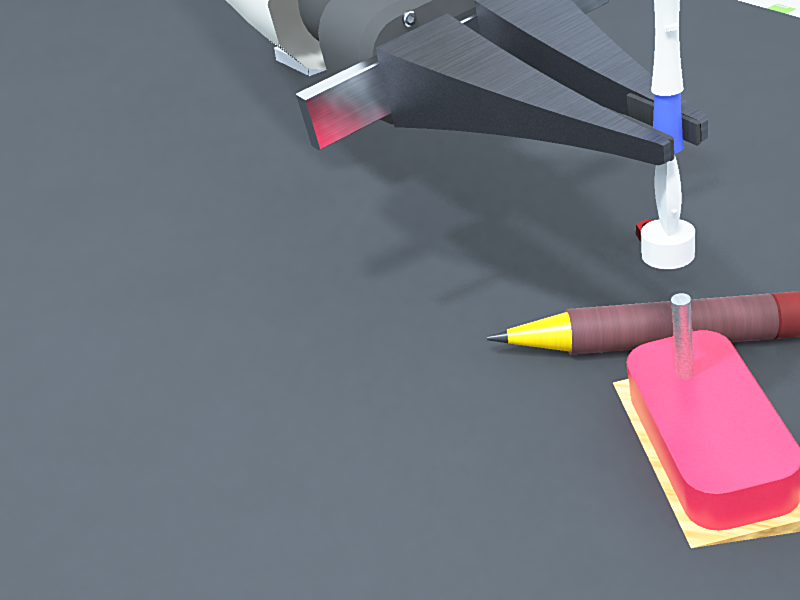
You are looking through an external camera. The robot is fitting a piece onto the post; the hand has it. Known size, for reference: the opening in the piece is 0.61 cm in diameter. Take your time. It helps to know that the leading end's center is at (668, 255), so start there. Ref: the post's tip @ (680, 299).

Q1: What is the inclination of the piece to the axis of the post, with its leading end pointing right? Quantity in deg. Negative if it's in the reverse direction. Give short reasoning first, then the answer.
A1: Leading end at (668, 255)
50 mm back along its center line: (667, 97)
If it were straight, that would be at (657, 104)
The difference has a component of 10.4 px right
At about 3.89 px/mm, that's 10.4 / 3.89 = 2.7 mm
Its rear end leans asin(2.7 / 50) = 3° that way, so its leading end points left
Answer: -3
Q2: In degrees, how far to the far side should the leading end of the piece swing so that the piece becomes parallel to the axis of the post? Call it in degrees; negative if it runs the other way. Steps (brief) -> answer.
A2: Leading end at (668, 255)
50 mm back along its center line: (667, 97)
If it were straight, that would be at (657, 104)
The difference has a component of 5.9 px to the far side
At about 1.76 px/mm, that's 5.9 / 1.76 = 3.4 mm
Its rear end leans asin(3.4 / 50) = 4° that way, so its leading end points to the near side
Answer: 4
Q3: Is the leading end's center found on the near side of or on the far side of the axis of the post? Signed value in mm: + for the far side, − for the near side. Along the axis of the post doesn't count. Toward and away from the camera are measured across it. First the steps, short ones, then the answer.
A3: Leading end at (668, 255), post at (680, 299)
Gap along the axis ≈ 13.6 mm
Pushed straight on, it lands at (670, 292)
Its miss has a component of 7.8 px to the far side
Scale that way ≈ 2.06 px/mm
Offset = 7.8 / 2.06 = 3.8 mm
Answer: 3.8
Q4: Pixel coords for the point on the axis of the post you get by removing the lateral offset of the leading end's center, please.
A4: (678, 262)
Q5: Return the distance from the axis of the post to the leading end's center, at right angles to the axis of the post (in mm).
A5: 4.7
